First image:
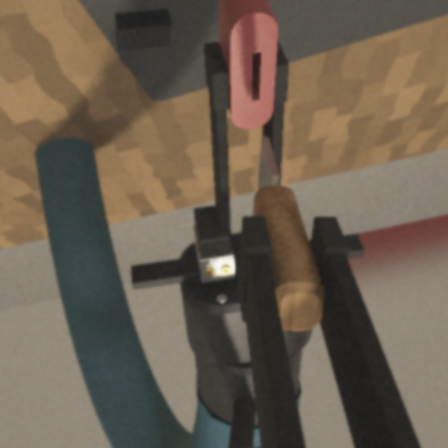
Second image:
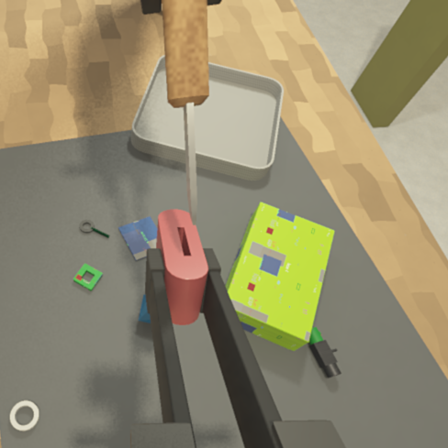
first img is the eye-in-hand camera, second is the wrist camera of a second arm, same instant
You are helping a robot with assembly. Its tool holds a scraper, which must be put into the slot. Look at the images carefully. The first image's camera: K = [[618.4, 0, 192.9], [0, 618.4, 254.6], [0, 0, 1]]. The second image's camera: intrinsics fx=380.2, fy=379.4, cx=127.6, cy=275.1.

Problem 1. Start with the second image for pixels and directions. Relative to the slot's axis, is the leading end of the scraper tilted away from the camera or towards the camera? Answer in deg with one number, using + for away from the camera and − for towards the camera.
-19.5
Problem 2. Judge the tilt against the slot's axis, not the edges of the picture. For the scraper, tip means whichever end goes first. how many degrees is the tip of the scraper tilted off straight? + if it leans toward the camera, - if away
+19.5°
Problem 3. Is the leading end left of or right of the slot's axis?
Right
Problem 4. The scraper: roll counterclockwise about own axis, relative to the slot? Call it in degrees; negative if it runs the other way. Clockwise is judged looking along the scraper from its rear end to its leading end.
-5.8
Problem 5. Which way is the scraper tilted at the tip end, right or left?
Right
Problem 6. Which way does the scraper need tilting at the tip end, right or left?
Left
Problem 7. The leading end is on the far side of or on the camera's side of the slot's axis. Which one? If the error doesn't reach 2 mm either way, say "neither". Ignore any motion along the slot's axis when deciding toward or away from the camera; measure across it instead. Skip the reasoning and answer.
Camera's side
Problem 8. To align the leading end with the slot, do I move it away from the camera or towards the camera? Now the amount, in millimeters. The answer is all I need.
18.6 mm away
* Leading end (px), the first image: [261, 155]
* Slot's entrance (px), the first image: [256, 77]
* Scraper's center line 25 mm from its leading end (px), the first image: [268, 185]
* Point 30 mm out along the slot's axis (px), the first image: [273, 132]
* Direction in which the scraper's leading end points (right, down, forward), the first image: [-0.01, -0.55, 0.84]
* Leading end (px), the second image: [192, 220]
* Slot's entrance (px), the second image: [183, 240]
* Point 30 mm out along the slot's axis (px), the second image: [192, 177]
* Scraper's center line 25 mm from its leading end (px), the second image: [189, 147]
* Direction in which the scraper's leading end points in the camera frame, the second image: [0.10, 0.94, 0.33]
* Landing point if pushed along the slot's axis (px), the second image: [185, 268]
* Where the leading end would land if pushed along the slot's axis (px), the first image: [250, 116]
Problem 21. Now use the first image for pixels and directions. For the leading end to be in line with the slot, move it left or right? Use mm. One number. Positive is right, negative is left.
6.4
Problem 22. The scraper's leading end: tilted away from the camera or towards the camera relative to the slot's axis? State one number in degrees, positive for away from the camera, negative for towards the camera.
21.9
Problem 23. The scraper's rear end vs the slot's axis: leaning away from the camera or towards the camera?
Towards
